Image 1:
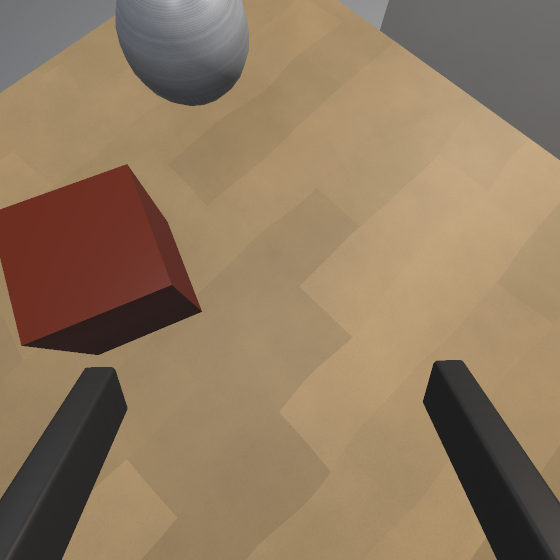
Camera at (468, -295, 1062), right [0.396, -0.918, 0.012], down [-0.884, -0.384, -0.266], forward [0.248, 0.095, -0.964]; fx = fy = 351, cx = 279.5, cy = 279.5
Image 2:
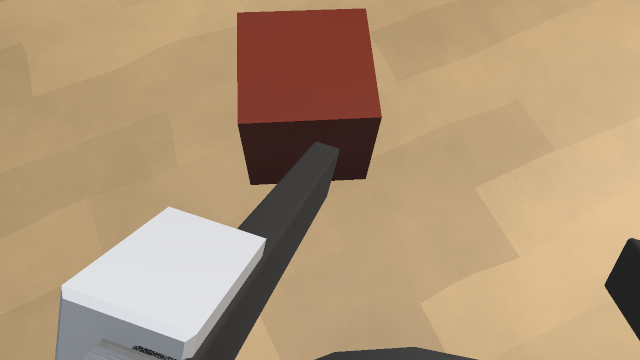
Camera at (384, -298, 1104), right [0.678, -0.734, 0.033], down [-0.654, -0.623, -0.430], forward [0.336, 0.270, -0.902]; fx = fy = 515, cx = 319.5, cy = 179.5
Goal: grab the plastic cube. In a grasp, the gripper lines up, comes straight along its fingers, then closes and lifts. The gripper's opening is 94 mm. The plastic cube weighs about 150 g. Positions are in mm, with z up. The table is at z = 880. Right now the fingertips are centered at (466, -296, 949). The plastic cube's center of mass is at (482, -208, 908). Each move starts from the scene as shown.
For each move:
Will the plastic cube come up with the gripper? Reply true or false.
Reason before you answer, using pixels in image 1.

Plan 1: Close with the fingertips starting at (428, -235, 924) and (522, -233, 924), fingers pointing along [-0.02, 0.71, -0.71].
Open fingertips: (81, 413) and (193, 199)
Their height above the table: 44 mm
Way in: clear.
The fingers overlap it by 18 mm from their tips.
They meet a corner or a slope.
That's too steep for friction to hold.
Answer: false

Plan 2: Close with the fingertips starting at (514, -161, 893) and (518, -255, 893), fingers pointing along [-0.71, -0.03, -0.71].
Open fingertips: (78, 192) and (242, 251)
Their height above the table: 13 mm
Way in: clear.
The fingers overlap it by 17 mm from their tips.
They meet a corner or a slope.
That's too steep for friction to hold.
Answer: false
